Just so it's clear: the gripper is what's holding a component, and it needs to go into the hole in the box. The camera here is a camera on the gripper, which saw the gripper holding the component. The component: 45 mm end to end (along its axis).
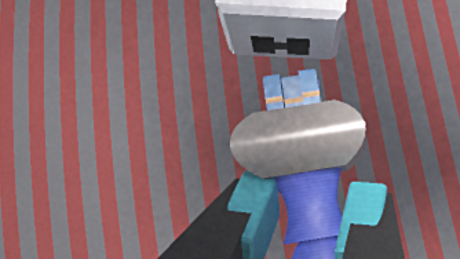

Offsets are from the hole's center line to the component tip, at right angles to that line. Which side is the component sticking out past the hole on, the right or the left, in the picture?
right
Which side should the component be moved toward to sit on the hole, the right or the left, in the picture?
left
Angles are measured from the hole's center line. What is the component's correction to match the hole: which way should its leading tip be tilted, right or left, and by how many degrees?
Right, 11 degrees
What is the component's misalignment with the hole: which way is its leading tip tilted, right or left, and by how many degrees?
Left, 11 degrees
